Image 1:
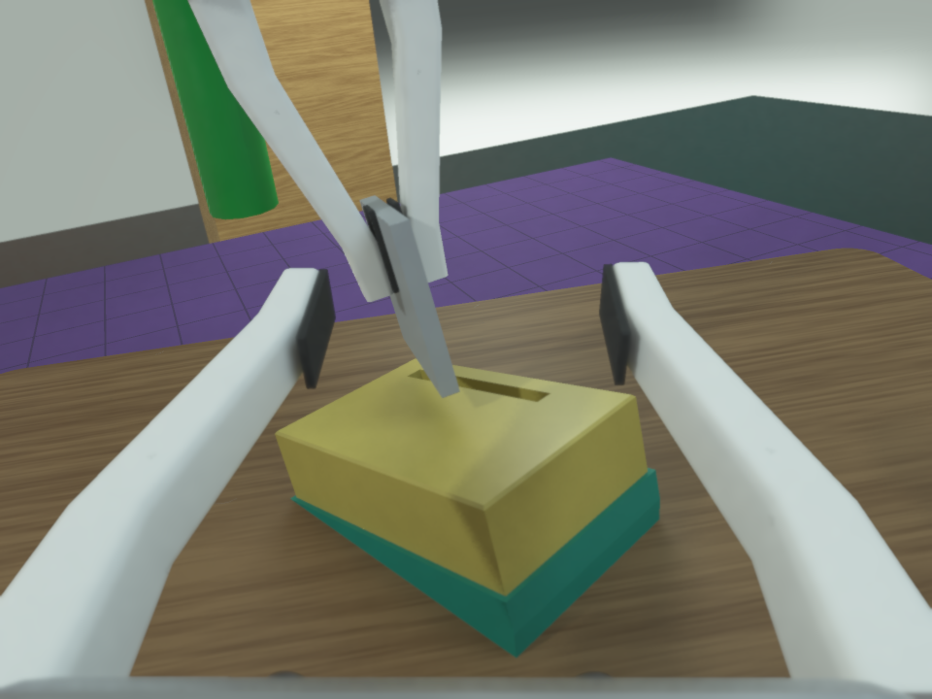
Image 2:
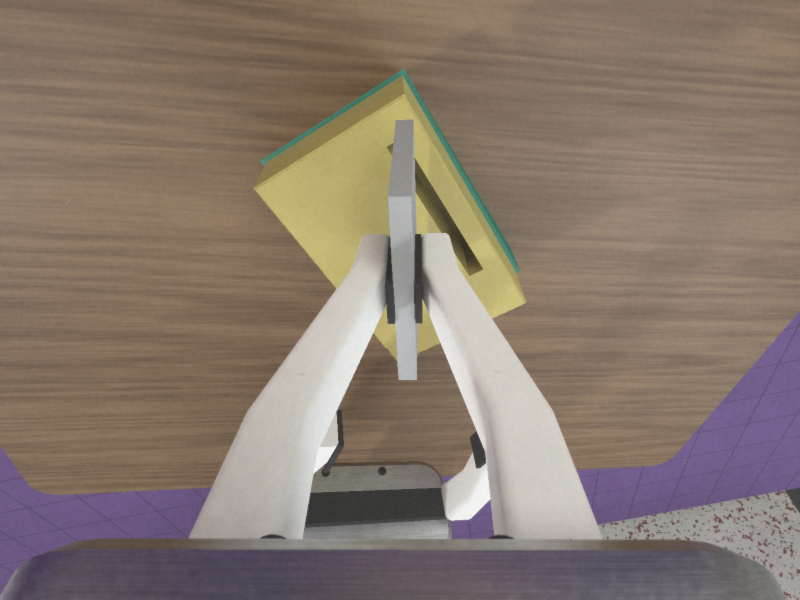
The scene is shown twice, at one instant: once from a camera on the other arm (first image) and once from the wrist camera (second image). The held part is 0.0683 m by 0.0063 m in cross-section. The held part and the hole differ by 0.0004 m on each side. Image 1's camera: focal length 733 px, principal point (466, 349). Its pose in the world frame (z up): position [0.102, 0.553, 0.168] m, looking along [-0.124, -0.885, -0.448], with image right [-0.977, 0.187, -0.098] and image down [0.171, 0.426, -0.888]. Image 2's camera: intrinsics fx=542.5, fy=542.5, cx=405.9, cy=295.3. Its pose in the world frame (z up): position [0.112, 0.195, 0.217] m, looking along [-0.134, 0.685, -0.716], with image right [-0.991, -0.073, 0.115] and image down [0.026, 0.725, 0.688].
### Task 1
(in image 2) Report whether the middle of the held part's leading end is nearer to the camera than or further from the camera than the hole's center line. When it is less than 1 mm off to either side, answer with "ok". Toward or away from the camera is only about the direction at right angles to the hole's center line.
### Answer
nearer

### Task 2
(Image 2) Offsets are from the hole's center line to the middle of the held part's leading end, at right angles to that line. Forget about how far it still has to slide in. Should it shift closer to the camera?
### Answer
No
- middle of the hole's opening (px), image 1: (472, 384)
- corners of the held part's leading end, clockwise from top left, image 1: (403, 338), (417, 333), (460, 392), (442, 398)
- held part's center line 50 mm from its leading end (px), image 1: (388, 232)
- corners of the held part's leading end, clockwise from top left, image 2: (395, 119), (413, 119), (417, 279), (402, 279)
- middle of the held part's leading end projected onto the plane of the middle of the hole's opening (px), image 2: (407, 196)
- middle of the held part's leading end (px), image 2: (407, 207)
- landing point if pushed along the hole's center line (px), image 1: (435, 387)
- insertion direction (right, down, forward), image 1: [0.22, 0.92, 0.33]

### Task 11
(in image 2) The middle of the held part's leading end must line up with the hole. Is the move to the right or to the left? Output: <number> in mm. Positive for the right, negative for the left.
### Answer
12

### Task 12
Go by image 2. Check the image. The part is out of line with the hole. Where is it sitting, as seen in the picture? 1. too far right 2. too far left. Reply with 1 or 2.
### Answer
2

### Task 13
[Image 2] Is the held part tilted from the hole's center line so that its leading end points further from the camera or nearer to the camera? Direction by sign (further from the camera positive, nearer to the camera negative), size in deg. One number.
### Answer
-1
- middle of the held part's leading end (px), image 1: (428, 362)
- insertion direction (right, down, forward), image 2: [-0.03, -0.58, 0.82]
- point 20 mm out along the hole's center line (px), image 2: (442, 236)
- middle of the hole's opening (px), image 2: (438, 212)
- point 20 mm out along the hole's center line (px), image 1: (460, 333)
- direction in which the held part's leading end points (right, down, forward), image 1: [0.26, 0.90, 0.36]

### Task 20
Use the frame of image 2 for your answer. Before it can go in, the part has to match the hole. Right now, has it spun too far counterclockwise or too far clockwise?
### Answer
clockwise

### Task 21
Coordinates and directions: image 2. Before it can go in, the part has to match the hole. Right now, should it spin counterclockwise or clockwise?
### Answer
counterclockwise
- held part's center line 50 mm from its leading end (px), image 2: (404, 283)

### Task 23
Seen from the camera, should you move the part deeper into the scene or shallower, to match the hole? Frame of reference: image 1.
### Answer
Shallower
